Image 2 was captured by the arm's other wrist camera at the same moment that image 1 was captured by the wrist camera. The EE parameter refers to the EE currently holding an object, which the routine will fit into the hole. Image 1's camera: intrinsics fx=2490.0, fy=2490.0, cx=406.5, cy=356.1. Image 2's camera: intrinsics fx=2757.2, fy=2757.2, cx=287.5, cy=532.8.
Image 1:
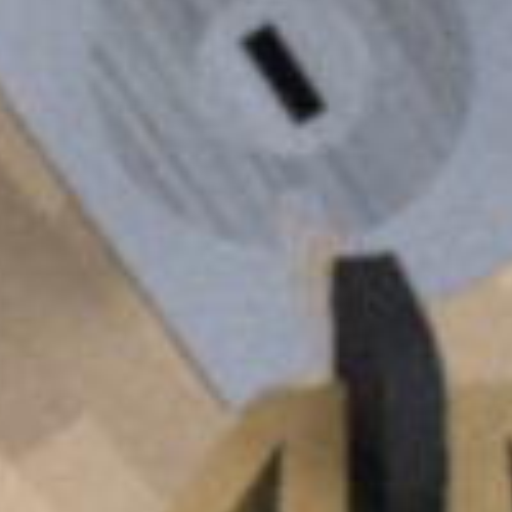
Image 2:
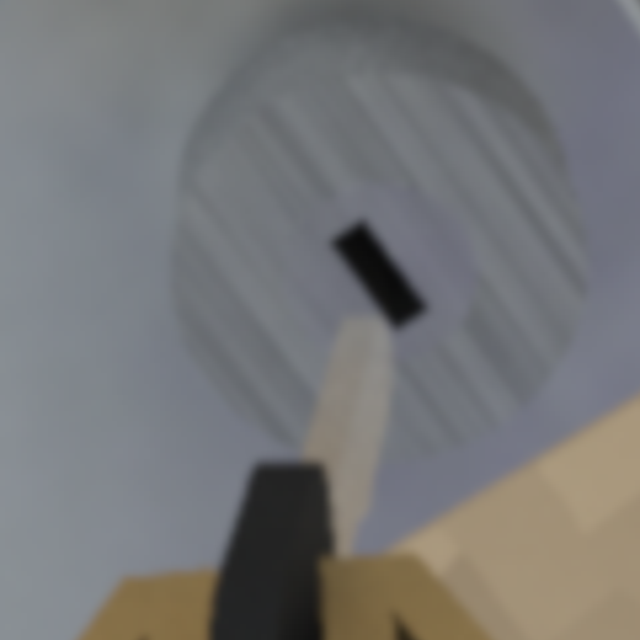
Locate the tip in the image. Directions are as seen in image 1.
[293, 213]
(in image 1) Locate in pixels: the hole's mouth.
[283, 74]
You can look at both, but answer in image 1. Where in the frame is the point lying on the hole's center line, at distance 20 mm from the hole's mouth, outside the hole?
[275, 176]
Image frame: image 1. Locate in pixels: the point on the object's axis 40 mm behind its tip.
[397, 463]
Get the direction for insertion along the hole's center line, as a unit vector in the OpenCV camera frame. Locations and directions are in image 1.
[-0.02, -0.46, 0.89]
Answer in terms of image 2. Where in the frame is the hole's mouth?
[379, 275]
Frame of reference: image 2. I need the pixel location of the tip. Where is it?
[372, 351]
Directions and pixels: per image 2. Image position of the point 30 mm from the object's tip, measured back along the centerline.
[304, 601]
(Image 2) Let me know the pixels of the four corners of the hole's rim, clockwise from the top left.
[328, 241], [363, 217], [430, 309], [395, 332]
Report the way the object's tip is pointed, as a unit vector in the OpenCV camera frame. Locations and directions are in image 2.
[0.15, -0.51, 0.85]
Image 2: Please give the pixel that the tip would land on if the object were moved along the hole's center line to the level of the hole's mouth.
[360, 238]
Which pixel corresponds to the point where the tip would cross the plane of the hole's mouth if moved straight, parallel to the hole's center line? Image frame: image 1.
[299, 109]
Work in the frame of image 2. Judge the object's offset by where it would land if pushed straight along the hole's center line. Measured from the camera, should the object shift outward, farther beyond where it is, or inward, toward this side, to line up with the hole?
Outward
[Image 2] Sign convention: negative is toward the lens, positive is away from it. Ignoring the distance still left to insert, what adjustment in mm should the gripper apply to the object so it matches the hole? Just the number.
3
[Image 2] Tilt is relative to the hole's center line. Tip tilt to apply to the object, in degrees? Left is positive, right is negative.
+10°
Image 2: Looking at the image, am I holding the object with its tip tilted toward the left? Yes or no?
No
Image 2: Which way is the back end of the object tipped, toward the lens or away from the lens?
Away from the lens
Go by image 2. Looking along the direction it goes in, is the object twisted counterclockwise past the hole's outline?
No.
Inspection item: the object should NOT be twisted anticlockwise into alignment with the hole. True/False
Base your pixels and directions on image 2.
False
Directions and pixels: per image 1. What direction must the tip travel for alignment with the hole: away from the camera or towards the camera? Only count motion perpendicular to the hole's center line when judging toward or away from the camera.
towards
